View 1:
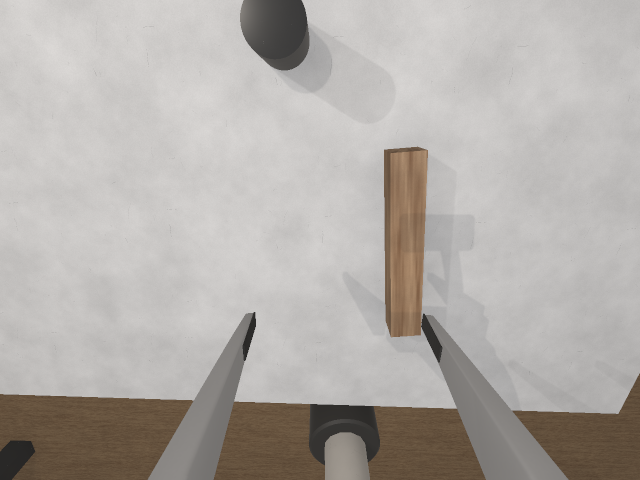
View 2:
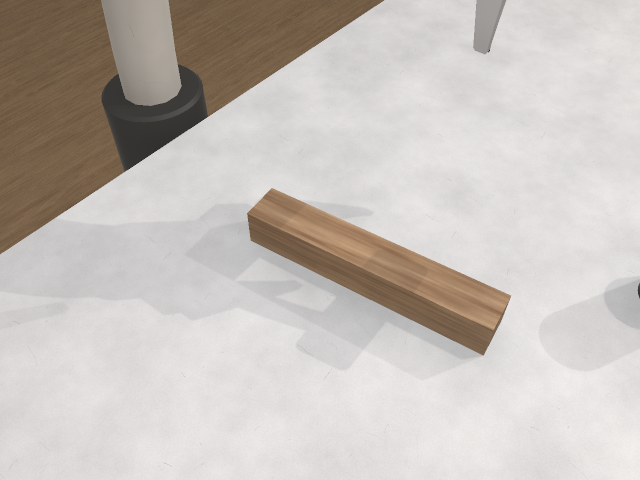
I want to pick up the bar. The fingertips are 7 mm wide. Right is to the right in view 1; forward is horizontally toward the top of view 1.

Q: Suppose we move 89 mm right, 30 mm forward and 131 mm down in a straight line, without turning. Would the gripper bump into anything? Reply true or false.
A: false
